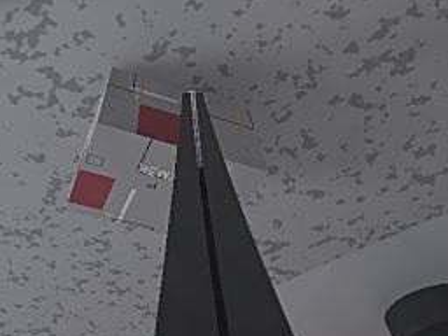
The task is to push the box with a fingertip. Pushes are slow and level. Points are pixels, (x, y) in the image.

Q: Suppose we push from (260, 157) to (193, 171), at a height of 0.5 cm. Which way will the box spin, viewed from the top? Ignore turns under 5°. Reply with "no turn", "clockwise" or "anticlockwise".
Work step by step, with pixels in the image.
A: In the image, it goes mostly left.
The center of mass is at (163, 156). Projected to the push's height, it's at (163, 134).
The push's line passes below the center of mass.
Pushing left, below the center of mass, turns it clockwise.
Answer: clockwise
